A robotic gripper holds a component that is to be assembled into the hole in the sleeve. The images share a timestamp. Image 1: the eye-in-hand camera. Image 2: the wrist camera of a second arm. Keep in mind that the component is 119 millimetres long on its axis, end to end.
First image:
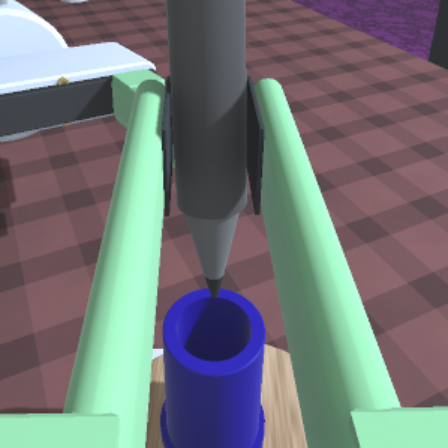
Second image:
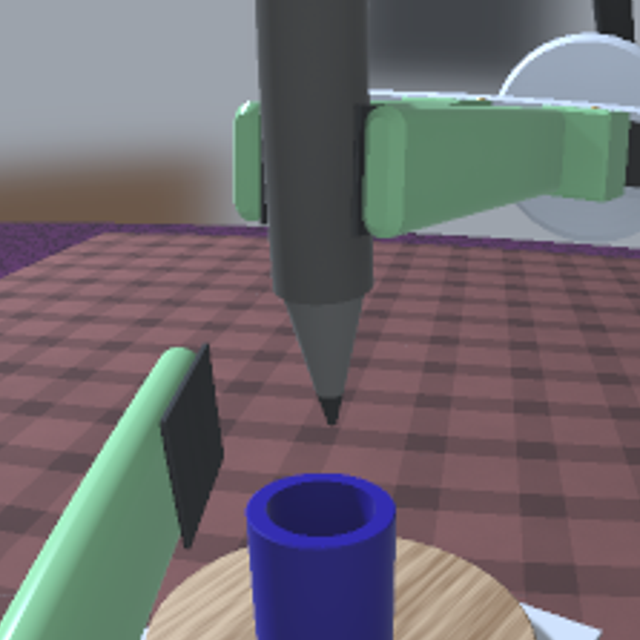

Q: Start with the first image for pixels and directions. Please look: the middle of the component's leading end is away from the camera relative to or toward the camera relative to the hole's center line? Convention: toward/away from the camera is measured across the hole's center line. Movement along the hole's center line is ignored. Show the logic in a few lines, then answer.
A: The first image: bottom at [214, 295], hole at [213, 327]
The second image: bottom at [332, 423], hole at [321, 507]
Let g be the gap along the axis, d the offset away from the first image's camera, and s the offset to the right in the first image
s ≈ 0.1 mm
In the first image it looks 7.7 mm out along the axis: 0.64 g + 0.77 d = 7.7
In the second image it looks 16.2 mm out along the axis: 0.86 g - 0.4 d + 0.31 s = 16.2
Solving: g = 16.9 mm, d = -4.1 mm
Answer: toward
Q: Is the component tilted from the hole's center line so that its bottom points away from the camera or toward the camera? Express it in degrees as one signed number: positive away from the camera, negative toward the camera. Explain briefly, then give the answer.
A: If it were straight, the component would be seen about 43° from end-on
It's seen about 51° from end-on
Its tail end leans 51 - 43 = 8° away from the camera, so its bottom points toward the camera
Answer: -8
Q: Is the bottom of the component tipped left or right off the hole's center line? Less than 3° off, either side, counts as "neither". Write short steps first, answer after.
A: Bottom at [214, 295]
50 mm back along its center line: [209, 123]
If it were straight, that would be at [216, 136]
The difference has a component of 7.9 px left
At about 4.23 px/mm, that's 7.9 / 4.23 = 1.9 mm
Its tail end leans asin(1.9 / 50) = 2° that way, so its bottom points right
Answer: neither
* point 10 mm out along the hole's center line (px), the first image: [214, 302]
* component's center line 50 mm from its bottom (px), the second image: [317, 168]
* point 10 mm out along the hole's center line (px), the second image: [320, 462]
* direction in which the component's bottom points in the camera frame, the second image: [0.00, 0.89, 0.46]
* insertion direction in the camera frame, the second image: [-0.04, 0.94, 0.33]
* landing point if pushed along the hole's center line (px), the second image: [332, 499]
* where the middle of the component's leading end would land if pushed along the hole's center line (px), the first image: [213, 339]
